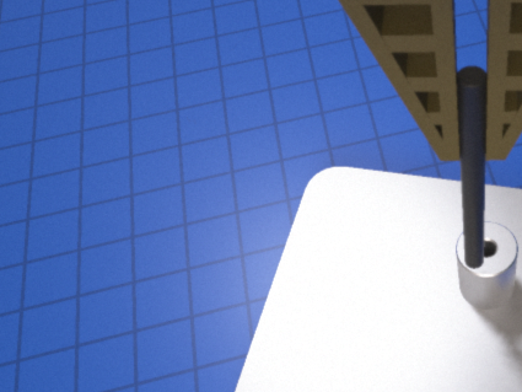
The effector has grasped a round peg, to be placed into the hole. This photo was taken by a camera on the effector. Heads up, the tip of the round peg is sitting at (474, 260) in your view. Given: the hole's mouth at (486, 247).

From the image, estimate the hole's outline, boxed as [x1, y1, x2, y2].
[477, 239, 496, 256]
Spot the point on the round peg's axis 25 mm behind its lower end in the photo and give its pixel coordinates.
(473, 199)
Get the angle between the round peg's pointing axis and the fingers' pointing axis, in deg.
0
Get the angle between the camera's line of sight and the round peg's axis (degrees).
30
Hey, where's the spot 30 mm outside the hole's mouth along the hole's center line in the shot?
(487, 178)
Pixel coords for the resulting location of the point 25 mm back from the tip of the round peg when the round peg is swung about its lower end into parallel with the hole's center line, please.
(472, 204)
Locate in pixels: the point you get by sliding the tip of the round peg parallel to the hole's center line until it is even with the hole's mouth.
(474, 272)
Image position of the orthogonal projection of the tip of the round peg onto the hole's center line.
(486, 235)
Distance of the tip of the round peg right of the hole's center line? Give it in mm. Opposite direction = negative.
-3
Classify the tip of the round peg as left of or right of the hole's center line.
Left
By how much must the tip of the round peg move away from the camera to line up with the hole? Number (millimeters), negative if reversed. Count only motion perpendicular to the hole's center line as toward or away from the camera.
7
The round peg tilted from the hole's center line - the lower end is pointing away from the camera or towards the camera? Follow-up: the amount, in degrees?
2° towards
